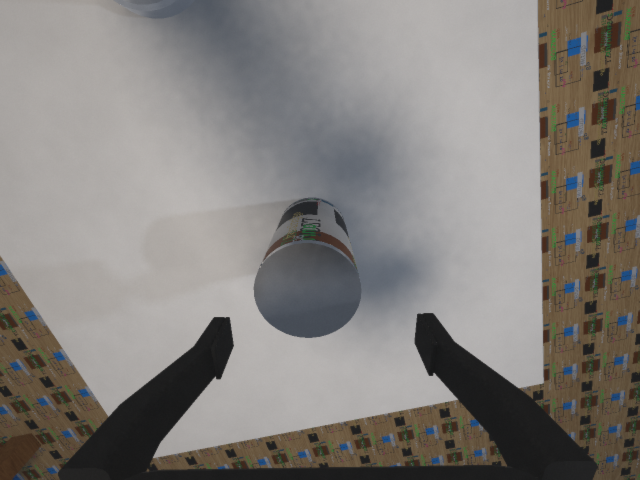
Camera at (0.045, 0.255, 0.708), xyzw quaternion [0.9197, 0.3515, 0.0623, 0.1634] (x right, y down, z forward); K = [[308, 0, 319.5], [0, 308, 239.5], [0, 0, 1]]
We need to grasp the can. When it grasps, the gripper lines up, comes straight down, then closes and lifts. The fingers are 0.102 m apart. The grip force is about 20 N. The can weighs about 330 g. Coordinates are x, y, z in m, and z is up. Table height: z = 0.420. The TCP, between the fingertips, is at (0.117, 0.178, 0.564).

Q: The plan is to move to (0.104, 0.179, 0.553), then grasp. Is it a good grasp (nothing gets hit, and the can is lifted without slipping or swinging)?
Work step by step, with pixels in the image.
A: Open fingertips: (220, 304) and (395, 301)
Their height above the table: 0.133 m
Way in: clear.
Between the pads: nothing. They close 0.011 m short of it.
Answer: No

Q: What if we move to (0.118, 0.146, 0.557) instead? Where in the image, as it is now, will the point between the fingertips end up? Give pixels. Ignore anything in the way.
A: (290, 355)

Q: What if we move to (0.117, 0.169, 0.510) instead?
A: (315, 291)
